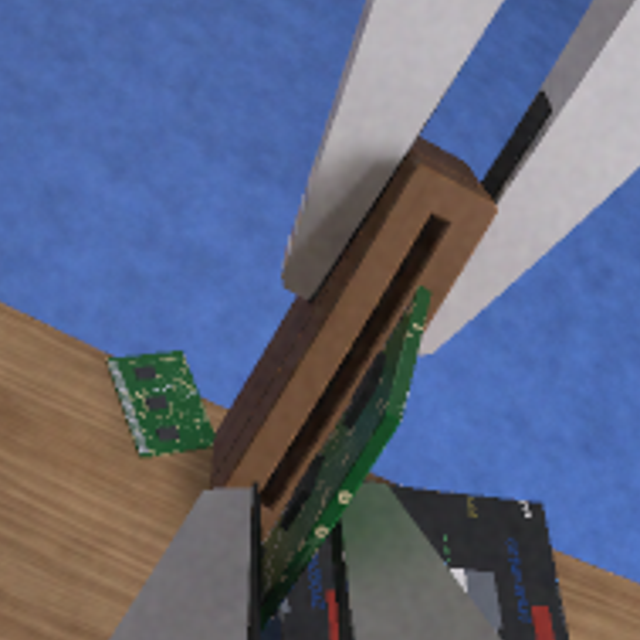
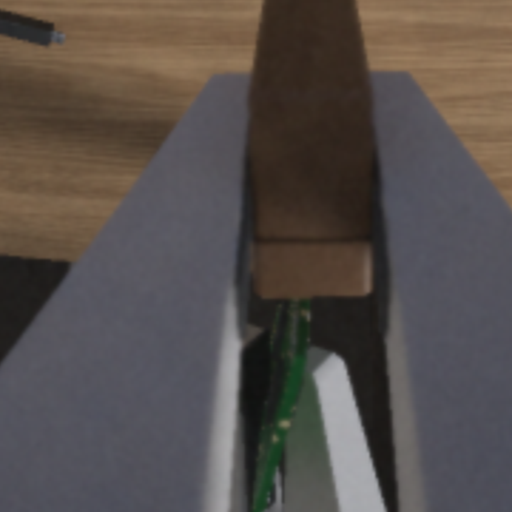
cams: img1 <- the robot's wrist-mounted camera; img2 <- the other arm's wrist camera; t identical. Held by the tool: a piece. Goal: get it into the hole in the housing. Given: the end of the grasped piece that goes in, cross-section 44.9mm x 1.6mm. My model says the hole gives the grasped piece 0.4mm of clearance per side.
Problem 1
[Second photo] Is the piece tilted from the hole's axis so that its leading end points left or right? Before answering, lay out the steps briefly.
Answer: Leading end at (307, 253)
30 mm back along its center line: (272, 400)
If it were straight, that would be at (309, 412)
The difference has a component of 37.1 px left
At about 6.51 px/mm, that's 37.1 / 6.51 = 5.7 mm
Its back end leans asin(5.7 / 30) = 11° that way, so its leading end points right
=> Right
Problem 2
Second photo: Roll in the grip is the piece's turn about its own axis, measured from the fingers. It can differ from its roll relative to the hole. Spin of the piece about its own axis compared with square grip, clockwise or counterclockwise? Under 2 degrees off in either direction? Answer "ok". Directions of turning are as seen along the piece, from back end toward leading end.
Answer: Clockwise
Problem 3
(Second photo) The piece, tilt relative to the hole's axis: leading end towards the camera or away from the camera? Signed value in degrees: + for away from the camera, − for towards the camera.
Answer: -5
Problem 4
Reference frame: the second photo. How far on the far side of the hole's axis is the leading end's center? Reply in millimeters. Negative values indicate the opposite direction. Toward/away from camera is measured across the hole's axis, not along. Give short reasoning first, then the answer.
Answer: The second photo: leading end at (307, 253), hole at (311, 183)
The first photo: leading end at (331, 443), hole at (347, 370)
Let g be the gap along the axis, d the offset away from the second photo's camera, and s the offset to the right in the second photo
s ≈ -0.7 mm
In the second photo it looks 10.2 mm out along the axis: 0.89 g - 0.45 d = 10.2
In the first photo it looks 8.2 mm out along the axis: 0.41 g + 0.72 d + 0.57 s = 8.2
Solving: g = 13.6 mm, d = 4.2 mm
=> 4.2
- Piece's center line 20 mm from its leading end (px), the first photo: (301, 526)
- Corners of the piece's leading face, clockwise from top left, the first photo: (418, 286), (430, 293), (254, 577), (243, 571)
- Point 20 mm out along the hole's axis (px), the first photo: (358, 442)
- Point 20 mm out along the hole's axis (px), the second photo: (312, 307)
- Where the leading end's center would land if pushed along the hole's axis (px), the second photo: (306, 169)
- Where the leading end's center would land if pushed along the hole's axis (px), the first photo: (326, 395)
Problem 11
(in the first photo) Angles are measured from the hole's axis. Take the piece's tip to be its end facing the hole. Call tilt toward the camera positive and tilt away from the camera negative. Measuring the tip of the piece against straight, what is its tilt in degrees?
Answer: -3°
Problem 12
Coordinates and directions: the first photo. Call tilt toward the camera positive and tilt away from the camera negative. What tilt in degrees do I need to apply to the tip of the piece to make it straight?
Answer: +3°
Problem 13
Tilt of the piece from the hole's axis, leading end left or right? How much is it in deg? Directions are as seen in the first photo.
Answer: 12 degrees right
